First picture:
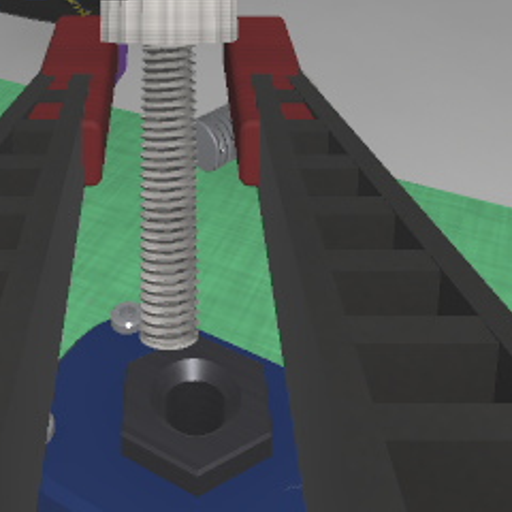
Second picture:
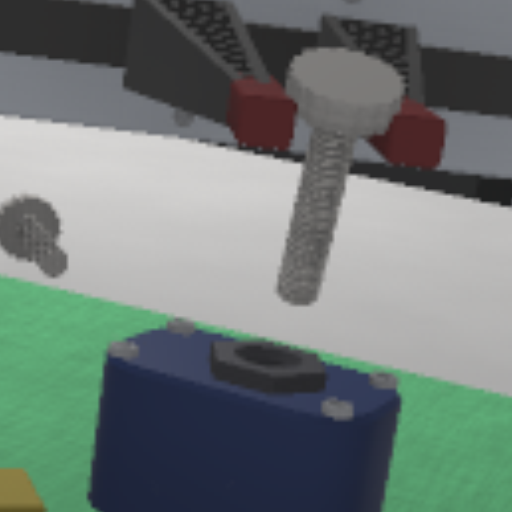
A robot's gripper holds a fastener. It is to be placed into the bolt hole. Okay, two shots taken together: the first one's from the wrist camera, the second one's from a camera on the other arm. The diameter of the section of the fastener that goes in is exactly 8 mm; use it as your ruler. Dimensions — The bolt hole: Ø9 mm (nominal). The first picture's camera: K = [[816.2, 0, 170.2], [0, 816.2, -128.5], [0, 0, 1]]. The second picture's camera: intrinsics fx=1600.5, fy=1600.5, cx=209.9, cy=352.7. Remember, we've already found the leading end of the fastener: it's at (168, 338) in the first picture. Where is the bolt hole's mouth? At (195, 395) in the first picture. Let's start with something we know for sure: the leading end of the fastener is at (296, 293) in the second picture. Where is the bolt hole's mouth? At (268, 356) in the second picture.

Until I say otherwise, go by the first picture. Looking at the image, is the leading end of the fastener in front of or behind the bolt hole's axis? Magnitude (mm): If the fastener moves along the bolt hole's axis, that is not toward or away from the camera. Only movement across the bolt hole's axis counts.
in front, 3 mm

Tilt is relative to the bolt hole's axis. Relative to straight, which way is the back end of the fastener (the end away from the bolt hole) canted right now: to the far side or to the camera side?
Far side

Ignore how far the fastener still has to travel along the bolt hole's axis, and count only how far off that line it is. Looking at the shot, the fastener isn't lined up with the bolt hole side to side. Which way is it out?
Left

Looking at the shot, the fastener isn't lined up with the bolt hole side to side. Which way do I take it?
Right

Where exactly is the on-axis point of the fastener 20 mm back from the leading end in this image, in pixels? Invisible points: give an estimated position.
(168, 180)

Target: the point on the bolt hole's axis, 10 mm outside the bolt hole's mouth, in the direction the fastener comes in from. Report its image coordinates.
(195, 334)

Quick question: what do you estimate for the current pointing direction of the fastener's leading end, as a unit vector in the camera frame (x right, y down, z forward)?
[0.00, 0.99, -0.16]

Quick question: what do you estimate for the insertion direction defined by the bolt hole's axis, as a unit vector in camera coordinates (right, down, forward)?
[0.00, 0.98, 0.22]

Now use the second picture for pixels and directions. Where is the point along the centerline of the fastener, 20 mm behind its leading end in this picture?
(318, 200)

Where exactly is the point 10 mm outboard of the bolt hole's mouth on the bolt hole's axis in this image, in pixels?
(276, 303)

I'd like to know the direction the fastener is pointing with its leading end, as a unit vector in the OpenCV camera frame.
[-0.15, 0.78, 0.61]

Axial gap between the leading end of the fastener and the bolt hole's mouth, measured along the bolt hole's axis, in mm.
12 mm

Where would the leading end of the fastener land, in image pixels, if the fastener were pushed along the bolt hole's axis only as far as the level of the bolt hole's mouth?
(287, 354)

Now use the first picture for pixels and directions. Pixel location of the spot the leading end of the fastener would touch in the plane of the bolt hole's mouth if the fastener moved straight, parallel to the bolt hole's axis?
(168, 411)
